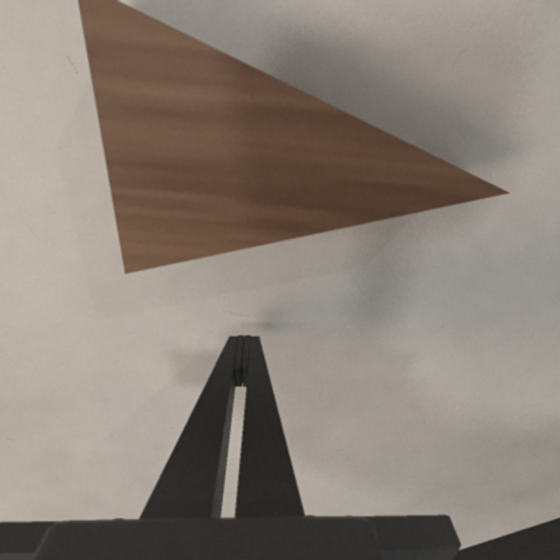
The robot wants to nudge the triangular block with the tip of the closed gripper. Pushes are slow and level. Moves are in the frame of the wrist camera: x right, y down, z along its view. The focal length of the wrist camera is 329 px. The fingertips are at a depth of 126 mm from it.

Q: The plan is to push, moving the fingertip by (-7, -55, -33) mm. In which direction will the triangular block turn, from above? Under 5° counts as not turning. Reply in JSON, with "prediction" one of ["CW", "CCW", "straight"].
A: {"prediction": "CW"}
